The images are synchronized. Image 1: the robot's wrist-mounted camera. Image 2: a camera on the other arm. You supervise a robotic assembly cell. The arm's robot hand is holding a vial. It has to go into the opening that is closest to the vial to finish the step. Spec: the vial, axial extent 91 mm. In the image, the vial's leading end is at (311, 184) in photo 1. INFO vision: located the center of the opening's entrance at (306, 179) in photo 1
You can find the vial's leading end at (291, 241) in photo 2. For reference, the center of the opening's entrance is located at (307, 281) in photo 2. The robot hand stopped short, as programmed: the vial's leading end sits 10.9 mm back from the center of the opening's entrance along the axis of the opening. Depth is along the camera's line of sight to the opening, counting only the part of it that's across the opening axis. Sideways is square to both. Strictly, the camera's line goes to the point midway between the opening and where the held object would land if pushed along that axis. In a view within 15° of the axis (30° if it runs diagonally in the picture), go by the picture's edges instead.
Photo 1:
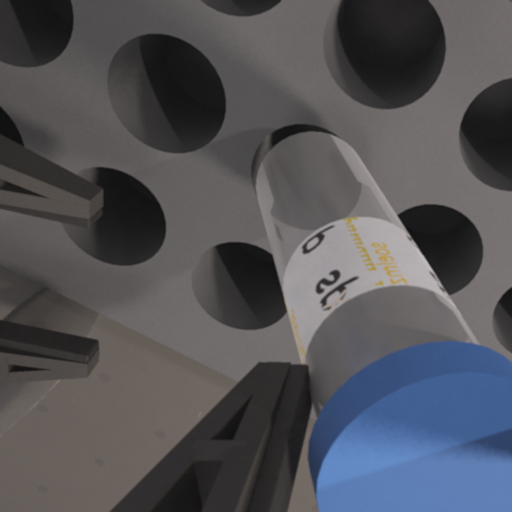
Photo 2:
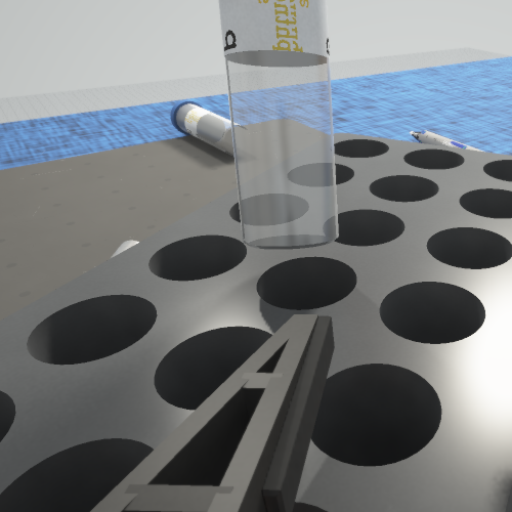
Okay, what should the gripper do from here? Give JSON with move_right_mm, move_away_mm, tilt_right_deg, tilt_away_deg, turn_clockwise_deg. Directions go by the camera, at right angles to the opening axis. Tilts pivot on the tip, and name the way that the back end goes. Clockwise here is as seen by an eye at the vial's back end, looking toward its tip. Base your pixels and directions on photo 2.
{"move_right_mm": 2.9, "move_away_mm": -3.1, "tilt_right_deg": -2, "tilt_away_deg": -18, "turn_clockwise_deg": 0}
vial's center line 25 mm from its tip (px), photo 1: (332, 232)
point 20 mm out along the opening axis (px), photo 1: (292, 212)
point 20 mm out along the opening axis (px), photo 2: (300, 214)
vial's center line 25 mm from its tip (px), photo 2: (284, 144)
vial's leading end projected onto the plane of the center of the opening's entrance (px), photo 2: (296, 276)
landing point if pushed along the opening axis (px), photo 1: (318, 167)
